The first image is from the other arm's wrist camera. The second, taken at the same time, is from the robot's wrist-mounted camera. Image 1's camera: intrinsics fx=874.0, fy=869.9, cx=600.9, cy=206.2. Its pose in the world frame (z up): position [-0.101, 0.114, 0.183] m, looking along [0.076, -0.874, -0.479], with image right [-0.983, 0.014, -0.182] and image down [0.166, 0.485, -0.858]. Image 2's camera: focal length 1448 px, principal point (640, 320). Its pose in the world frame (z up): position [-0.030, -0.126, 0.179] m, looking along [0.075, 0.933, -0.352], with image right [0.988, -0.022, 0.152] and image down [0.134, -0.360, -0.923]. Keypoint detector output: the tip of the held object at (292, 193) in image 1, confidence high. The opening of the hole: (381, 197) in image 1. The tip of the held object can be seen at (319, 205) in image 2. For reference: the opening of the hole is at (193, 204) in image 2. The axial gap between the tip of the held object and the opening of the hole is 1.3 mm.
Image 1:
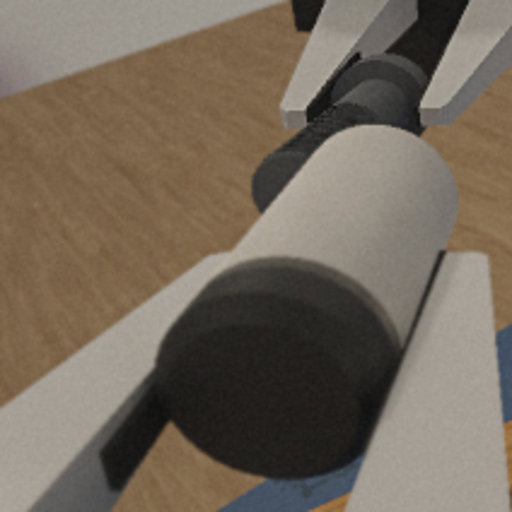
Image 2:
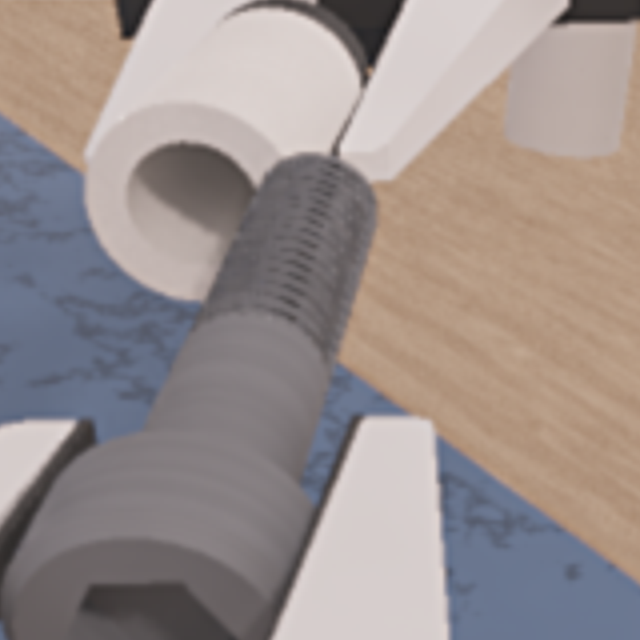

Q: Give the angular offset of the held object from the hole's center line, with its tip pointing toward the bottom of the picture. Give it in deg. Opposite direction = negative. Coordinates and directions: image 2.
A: -5.0
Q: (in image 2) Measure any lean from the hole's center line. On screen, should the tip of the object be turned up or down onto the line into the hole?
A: down
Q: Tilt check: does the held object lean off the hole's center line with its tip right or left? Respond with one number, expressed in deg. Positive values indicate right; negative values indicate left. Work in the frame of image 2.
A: -0.6
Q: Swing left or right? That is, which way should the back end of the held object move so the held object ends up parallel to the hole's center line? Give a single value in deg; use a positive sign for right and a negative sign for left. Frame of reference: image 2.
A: -0.6
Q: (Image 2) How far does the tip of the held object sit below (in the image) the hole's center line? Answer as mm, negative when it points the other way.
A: 0
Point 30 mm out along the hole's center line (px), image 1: (422, 124)
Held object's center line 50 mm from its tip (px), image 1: (378, 109)
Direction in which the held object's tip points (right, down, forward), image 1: [0.01, 0.33, -0.94]
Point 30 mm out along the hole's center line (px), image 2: (90, 342)
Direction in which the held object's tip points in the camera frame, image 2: [-0.02, -0.51, 0.86]
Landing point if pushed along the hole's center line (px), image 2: (321, 201)
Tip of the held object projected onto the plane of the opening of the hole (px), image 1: (289, 197)
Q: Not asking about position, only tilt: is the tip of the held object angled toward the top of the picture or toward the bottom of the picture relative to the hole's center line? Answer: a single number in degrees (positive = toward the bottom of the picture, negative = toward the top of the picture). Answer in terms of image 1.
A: -5.0
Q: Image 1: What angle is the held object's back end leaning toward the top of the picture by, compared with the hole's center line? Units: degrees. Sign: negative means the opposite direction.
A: -5.0
